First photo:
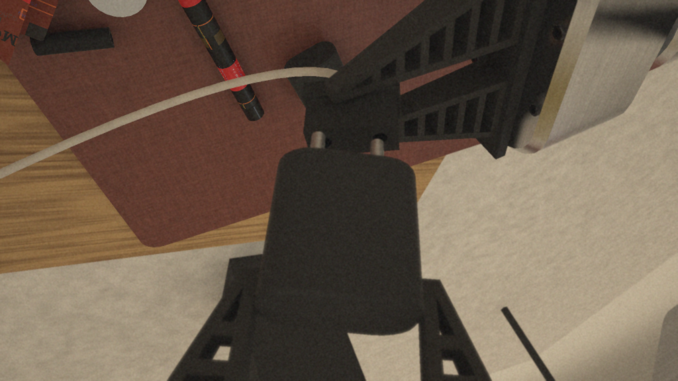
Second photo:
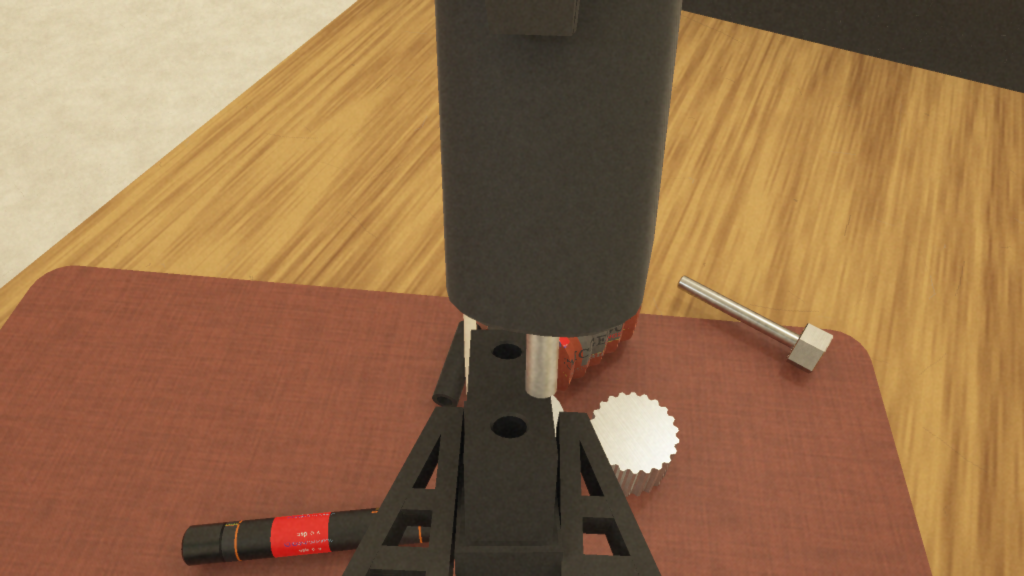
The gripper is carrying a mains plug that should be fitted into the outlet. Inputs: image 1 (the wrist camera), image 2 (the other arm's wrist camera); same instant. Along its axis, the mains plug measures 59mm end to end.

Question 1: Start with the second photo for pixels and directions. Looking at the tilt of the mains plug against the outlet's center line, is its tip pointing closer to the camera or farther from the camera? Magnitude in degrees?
1° closer
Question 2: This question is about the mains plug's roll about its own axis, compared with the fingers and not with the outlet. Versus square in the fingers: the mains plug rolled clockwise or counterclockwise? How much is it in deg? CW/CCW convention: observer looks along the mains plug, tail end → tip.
5° clockwise
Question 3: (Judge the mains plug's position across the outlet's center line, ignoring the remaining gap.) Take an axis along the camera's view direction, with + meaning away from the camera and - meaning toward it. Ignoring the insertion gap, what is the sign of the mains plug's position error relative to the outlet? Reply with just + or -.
+
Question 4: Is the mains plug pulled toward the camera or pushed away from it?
pushed
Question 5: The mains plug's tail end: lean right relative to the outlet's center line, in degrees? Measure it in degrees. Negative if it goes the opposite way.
-1
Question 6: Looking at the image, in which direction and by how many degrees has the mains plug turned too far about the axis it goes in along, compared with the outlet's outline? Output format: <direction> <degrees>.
clockwise 16
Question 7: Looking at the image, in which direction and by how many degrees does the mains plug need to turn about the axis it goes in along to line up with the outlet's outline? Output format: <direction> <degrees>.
counterclockwise 16
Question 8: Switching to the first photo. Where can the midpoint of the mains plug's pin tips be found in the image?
[348, 138]
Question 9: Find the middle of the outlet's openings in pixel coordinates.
[352, 141]
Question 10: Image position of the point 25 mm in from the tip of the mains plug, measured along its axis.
[344, 202]
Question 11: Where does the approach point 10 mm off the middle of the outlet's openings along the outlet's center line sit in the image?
[351, 163]
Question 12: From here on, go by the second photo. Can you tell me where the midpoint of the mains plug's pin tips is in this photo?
[554, 354]
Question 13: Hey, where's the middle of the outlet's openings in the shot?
[508, 384]
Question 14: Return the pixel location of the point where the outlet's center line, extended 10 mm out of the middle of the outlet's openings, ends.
[509, 329]
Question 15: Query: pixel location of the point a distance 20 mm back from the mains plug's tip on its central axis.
[560, 232]
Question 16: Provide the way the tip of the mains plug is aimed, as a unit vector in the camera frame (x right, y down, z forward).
[-0.01, 0.89, 0.46]
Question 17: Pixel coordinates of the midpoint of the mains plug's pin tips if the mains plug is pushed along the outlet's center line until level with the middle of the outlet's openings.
[552, 382]
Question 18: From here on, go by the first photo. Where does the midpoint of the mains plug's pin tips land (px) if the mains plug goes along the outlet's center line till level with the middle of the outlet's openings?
[348, 127]
